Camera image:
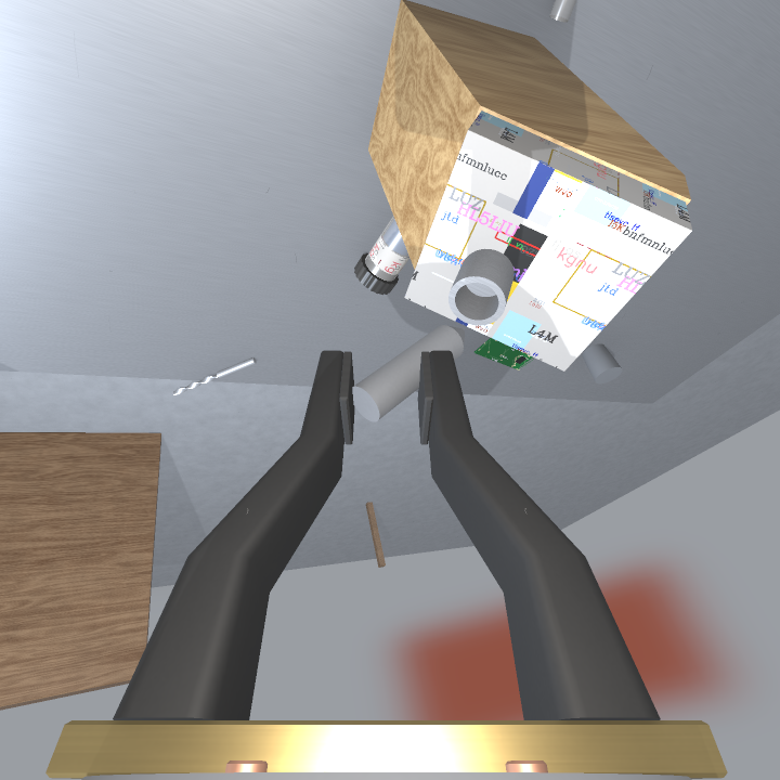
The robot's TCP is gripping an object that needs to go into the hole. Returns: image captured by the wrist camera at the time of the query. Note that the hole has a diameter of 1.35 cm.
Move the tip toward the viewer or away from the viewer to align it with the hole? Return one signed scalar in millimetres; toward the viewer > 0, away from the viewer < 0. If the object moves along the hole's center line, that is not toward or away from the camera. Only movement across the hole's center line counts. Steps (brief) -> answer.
Tip at (461, 331), hole at (476, 302)
Gap along the axis ≈ 8.7 mm
Pushed straight in, it lands at (468, 315)
Its miss has a component of 15.1 px away from the viewer
Scale that way ≈ 2.66 px/mm
Offset = 15.1 / 2.66 = 5.7 mm
Answer: +5.7
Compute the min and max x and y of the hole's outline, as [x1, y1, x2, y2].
[454, 282, 498, 320]
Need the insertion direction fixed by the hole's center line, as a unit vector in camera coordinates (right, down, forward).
[0.34, -0.69, 0.64]
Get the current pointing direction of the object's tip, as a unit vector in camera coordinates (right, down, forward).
[0.69, -0.52, 0.50]
